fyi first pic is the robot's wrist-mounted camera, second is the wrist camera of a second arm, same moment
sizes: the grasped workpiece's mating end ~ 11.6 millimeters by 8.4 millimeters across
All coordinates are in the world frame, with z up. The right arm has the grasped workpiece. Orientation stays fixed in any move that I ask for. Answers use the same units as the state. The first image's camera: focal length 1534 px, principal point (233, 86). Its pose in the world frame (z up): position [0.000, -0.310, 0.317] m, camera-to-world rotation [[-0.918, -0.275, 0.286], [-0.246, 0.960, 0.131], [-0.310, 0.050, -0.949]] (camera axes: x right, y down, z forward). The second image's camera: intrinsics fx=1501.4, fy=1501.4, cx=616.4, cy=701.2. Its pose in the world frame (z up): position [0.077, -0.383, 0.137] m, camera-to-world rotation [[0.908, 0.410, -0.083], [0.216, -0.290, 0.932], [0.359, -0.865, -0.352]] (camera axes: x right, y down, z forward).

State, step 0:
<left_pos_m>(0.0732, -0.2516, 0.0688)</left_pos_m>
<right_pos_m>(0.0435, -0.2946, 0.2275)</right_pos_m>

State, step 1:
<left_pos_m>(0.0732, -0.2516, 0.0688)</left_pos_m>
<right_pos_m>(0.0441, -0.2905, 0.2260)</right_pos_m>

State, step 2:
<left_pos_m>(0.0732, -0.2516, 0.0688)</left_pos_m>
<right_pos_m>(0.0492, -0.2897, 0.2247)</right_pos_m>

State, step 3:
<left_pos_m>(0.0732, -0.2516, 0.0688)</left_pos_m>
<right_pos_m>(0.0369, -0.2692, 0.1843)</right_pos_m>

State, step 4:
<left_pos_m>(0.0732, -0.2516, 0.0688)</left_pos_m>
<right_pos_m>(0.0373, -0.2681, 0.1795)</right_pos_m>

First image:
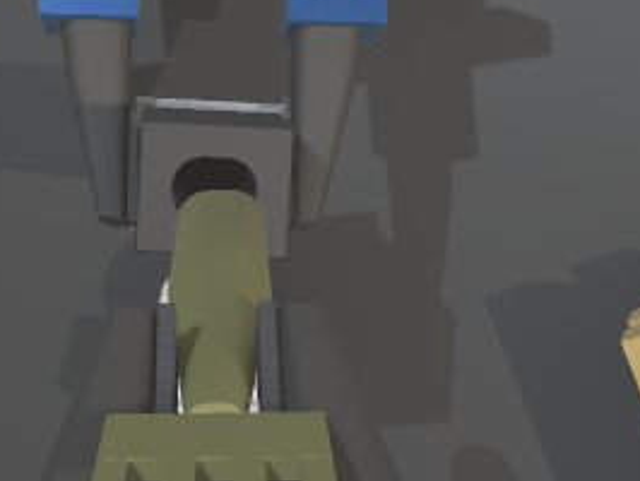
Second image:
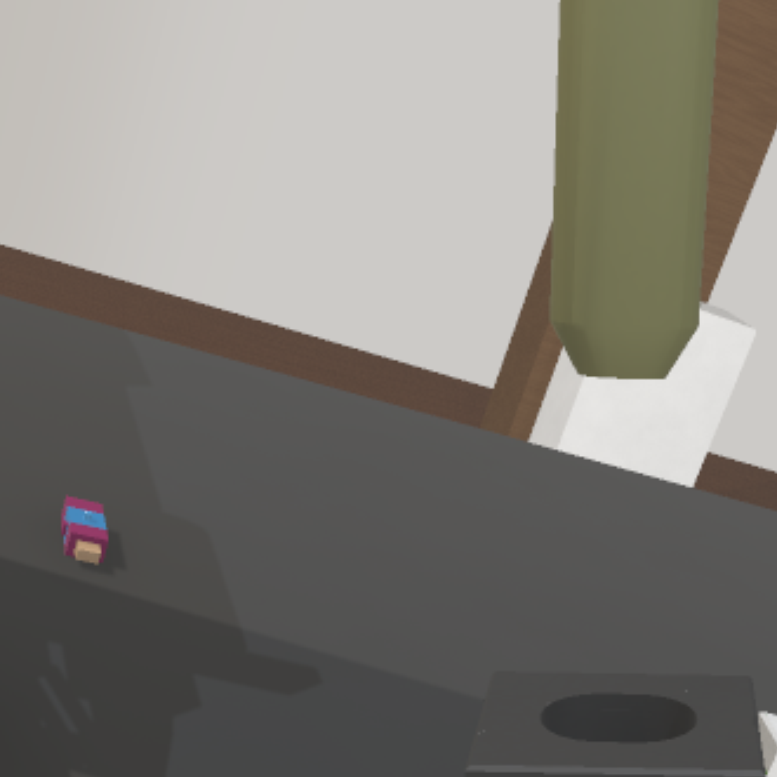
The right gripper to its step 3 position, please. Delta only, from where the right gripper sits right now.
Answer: (-0.0004, -0.0011, 0.0048)
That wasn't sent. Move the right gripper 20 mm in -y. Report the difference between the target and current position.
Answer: (0.0000, -0.0200, 0.0000)
